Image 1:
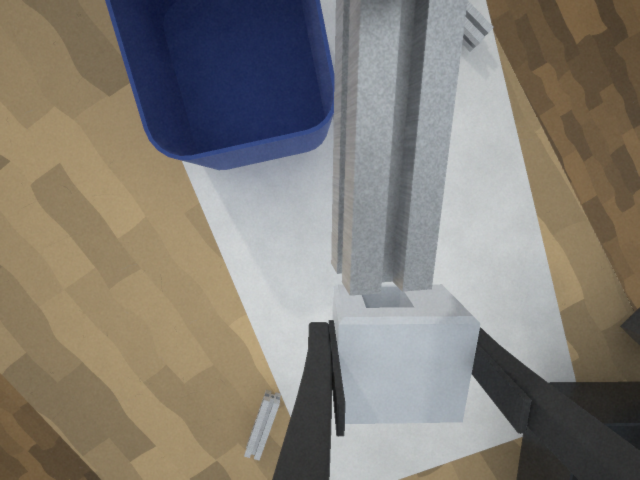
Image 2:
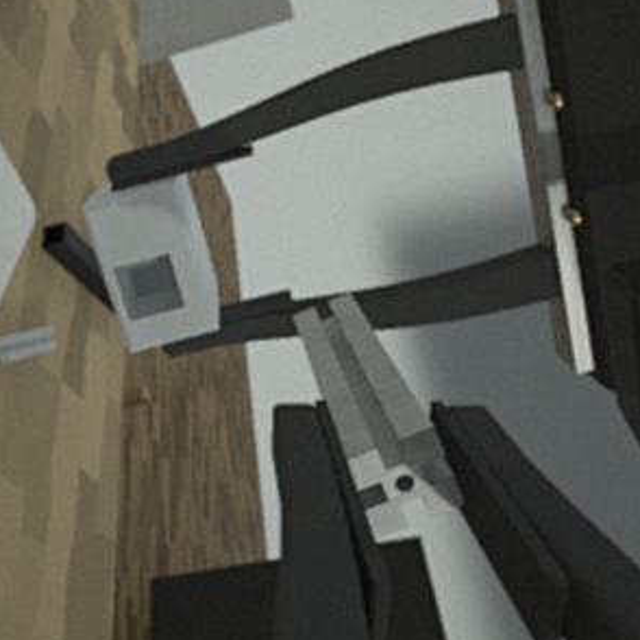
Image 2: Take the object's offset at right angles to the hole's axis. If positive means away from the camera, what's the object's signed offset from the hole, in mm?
+6 mm

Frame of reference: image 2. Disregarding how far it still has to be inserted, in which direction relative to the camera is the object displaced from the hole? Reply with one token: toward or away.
away

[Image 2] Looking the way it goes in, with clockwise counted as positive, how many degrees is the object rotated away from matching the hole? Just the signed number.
-9

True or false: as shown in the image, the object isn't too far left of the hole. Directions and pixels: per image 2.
True

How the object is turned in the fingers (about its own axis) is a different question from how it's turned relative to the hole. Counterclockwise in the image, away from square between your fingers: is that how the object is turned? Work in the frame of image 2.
Yes
